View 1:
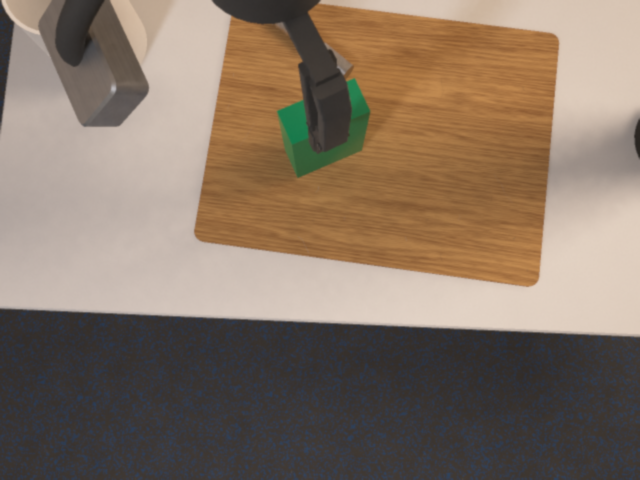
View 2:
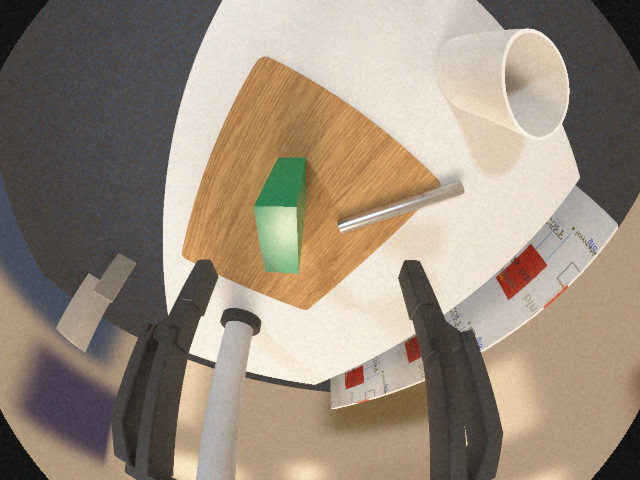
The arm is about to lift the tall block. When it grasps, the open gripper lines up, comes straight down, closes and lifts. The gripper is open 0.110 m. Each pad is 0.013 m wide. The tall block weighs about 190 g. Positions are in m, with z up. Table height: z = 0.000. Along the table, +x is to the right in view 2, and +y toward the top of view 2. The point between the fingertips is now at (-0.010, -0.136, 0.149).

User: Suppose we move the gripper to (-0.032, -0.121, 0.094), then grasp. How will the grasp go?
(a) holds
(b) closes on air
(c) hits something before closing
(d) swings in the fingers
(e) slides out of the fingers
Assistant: a
